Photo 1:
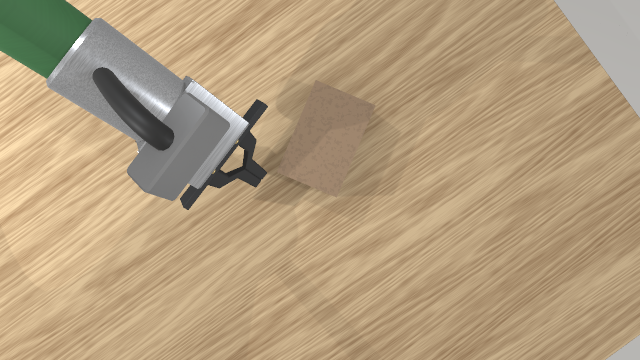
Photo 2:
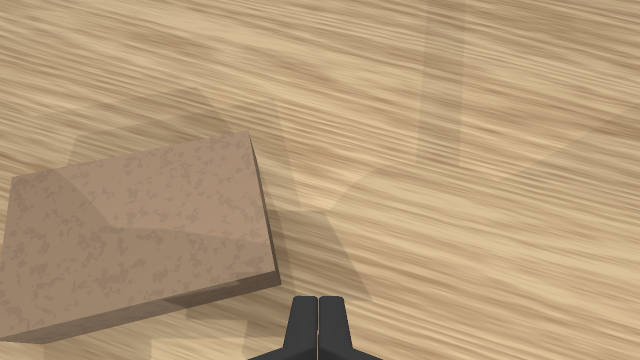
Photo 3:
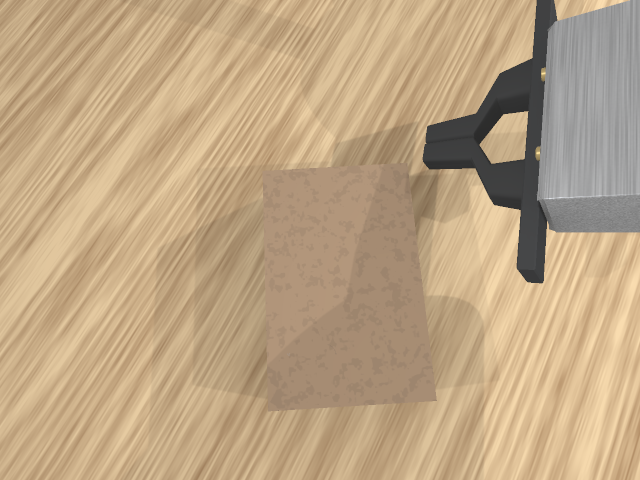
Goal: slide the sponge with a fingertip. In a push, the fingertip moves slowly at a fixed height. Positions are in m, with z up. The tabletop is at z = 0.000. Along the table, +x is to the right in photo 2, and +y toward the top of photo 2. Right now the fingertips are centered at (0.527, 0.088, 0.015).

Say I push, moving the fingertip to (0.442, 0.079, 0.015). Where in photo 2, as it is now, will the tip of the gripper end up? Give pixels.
(88, 330)

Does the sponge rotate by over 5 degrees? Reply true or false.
false

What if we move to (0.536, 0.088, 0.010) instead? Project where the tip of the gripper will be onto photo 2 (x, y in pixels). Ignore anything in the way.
(341, 308)

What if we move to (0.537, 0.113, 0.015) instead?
(343, 241)
